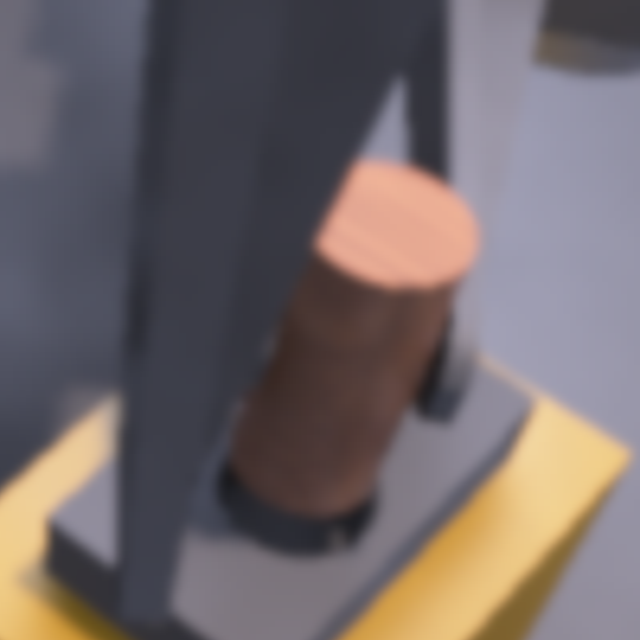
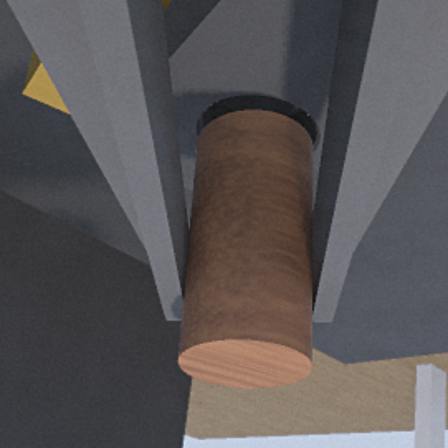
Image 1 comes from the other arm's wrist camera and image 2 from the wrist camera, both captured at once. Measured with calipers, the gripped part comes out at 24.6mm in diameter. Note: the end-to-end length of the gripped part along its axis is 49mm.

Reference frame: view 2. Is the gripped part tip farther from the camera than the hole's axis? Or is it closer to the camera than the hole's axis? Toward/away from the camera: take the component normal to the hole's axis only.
Closer

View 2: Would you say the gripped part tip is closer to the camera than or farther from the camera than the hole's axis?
Closer

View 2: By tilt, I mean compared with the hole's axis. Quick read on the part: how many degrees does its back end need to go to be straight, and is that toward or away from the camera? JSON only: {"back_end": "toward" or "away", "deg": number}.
{"back_end": "away", "deg": 5}

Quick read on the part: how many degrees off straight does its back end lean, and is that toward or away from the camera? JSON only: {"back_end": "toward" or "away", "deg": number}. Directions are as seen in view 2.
{"back_end": "toward", "deg": 5}
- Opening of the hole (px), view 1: (298, 489)
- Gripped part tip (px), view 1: (304, 454)
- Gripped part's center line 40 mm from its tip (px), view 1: (372, 270)
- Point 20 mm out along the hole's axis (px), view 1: (320, 414)
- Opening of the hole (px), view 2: (258, 134)
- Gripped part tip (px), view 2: (254, 149)
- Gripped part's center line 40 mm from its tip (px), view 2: (246, 321)
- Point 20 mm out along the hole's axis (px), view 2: (248, 216)
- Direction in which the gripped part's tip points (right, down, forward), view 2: [0.05, -0.91, 0.40]
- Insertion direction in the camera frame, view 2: [0.11, -0.94, 0.32]
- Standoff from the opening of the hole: 5.7 mm
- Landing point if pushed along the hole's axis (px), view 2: (257, 126)
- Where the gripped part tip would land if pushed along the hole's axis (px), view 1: (298, 475)

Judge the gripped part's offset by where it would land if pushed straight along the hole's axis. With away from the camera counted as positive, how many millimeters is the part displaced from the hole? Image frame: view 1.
2.7 mm

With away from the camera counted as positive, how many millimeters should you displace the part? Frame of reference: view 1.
-2.7 mm
